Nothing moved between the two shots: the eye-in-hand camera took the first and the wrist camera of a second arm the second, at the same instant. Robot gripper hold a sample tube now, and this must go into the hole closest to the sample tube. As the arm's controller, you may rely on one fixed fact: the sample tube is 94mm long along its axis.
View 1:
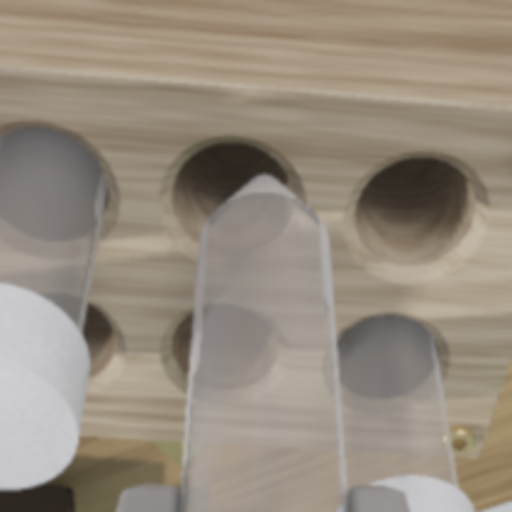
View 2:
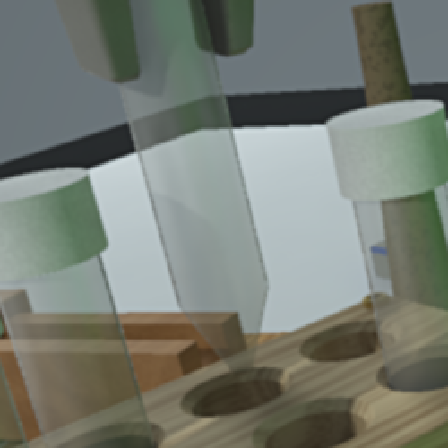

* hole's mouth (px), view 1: (232, 207)
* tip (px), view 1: (264, 189)
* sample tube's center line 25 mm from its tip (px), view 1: (264, 288)
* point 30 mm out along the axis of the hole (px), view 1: (227, 328)
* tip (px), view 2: (242, 367)
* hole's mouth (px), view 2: (236, 391)
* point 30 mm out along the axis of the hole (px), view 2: (201, 253)
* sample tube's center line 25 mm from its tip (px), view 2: (214, 255)
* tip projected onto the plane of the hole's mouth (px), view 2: (244, 377)
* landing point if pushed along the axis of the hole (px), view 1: (264, 181)
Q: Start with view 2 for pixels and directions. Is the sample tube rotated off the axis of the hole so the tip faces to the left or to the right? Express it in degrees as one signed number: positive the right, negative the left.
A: 0
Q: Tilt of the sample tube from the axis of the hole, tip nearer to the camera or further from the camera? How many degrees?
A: 0 deg
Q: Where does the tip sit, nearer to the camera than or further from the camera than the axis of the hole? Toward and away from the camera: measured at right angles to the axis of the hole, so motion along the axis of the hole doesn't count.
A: further
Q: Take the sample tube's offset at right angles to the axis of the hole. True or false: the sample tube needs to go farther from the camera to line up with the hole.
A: False
